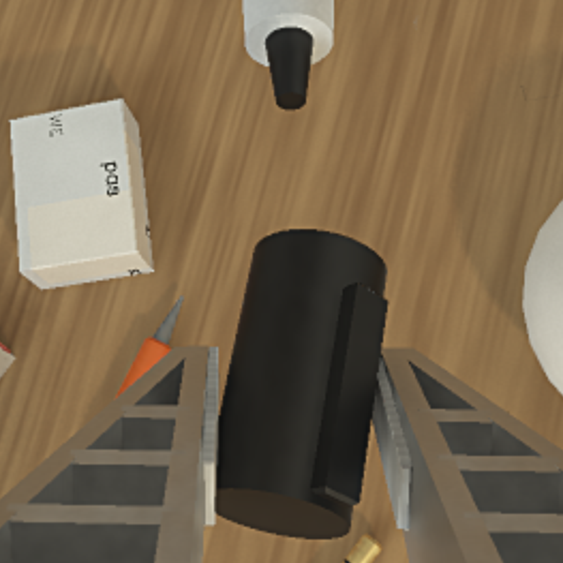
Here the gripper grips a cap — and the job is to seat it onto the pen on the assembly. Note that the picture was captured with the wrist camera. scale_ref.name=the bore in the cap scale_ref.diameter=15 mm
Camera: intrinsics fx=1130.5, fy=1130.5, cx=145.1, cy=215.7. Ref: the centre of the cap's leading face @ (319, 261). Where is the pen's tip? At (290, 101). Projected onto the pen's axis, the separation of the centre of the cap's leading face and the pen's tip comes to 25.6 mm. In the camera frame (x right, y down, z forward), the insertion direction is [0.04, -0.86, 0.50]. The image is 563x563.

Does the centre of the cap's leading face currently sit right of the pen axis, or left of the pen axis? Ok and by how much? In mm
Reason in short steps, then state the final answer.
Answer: Leading end at (319, 261), pen at (290, 101)
Gap along the axis ≈ 25.6 mm
Pushed straight on, it lands at (313, 106)
Its miss has a component of 22.1 px right
Scale that way ≈ 6.98 px/mm
Offset = 22.1 / 6.98 = 3.2 mm
Answer: Right, 3.2 mm
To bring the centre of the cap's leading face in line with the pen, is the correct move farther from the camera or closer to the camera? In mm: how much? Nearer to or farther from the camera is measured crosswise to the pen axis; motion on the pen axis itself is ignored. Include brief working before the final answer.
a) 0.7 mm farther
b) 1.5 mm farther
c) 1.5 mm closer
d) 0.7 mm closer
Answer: Leading end at (319, 261), pen at (290, 101)
Gap along the axis ≈ 25.6 mm
Pushed straight on, it lands at (313, 106)
Its miss has a component of 6.0 px farther from the camera
Scale that way ≈ 4.07 px/mm
Offset = 6.0 / 4.07 = 1.5 mm
Answer: c
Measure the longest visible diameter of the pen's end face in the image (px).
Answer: 30 px
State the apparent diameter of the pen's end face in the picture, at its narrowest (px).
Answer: 18 px
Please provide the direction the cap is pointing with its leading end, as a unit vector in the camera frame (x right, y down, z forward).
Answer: [0.23, -0.85, 0.47]
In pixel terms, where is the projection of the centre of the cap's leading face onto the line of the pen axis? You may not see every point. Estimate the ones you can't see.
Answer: (295, 257)
